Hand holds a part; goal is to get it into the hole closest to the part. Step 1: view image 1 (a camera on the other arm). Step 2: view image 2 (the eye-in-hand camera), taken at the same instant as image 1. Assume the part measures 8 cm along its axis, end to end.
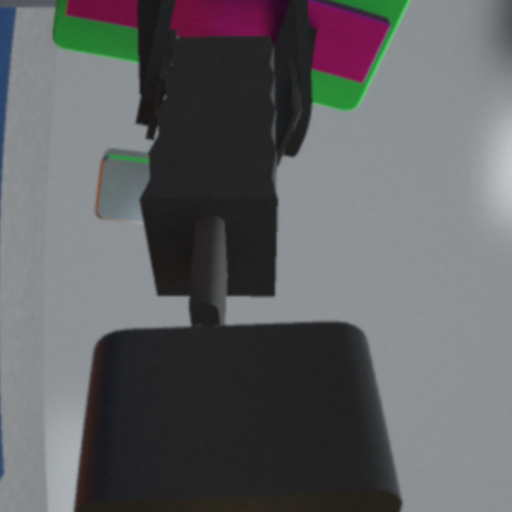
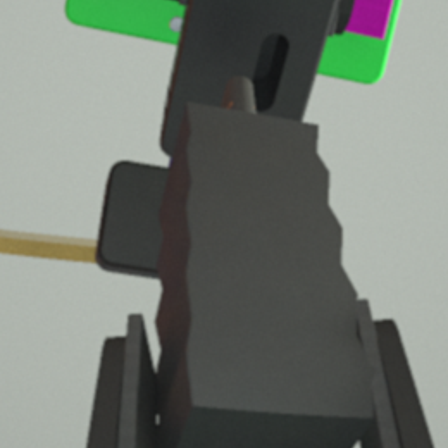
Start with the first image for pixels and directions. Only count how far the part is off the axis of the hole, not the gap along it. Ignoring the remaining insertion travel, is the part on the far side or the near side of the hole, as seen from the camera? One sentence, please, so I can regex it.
It is on the near side.

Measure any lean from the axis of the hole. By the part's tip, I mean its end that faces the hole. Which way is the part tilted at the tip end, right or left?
Left

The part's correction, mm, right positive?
9.2 mm

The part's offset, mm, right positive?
-9.2 mm

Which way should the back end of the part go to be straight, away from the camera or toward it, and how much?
Away from the camera, 7 degrees.
